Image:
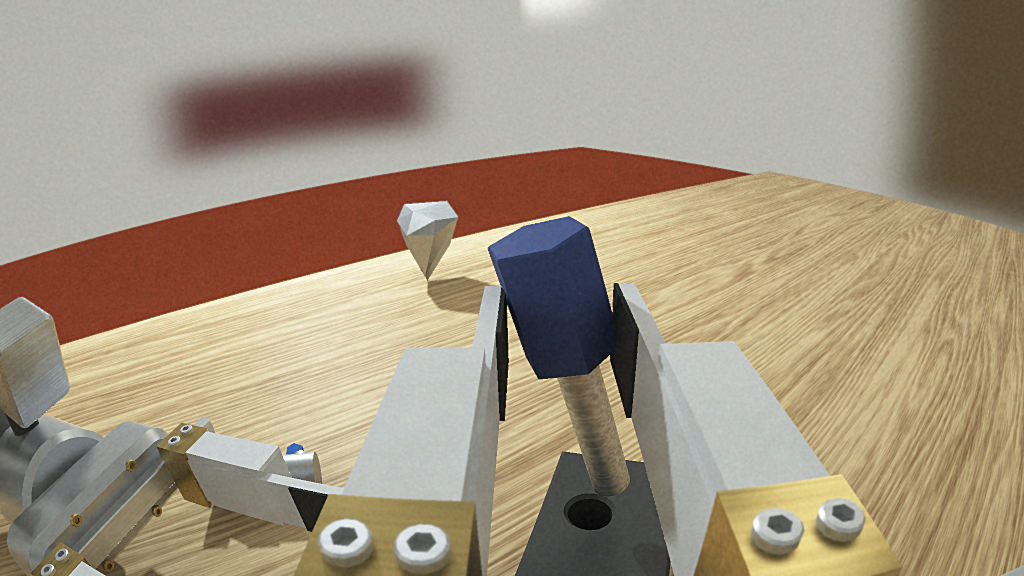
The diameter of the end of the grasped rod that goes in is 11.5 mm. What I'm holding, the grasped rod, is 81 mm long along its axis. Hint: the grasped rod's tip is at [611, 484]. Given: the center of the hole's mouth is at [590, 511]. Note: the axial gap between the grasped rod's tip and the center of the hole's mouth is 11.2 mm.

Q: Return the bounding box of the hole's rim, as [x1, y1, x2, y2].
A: [567, 496, 612, 527]
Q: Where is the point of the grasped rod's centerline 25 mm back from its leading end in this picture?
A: [593, 423]
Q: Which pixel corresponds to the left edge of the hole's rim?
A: [567, 509]
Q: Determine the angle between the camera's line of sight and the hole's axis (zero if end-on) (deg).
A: 44
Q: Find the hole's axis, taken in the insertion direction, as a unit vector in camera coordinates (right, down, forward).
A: [0.03, 0.93, 0.37]
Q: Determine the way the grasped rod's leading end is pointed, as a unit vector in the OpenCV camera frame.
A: [0.30, 0.88, 0.36]
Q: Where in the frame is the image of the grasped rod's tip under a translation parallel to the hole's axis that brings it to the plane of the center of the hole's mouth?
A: [609, 509]
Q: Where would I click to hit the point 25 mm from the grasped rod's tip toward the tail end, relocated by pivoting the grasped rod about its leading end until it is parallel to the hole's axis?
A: [618, 418]
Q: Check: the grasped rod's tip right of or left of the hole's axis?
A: Right
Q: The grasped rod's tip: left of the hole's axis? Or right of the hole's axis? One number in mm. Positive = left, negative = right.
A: -6
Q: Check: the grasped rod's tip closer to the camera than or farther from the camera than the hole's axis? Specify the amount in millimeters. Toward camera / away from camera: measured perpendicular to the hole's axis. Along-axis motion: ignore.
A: 1 mm farther
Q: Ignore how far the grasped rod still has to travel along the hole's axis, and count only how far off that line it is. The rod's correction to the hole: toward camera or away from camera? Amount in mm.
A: Toward camera, 1 mm.
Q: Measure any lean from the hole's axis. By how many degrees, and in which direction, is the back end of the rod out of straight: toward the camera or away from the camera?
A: 4°, toward the camera
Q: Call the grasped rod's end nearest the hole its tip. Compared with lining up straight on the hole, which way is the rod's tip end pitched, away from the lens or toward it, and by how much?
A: Away from the lens, 4°
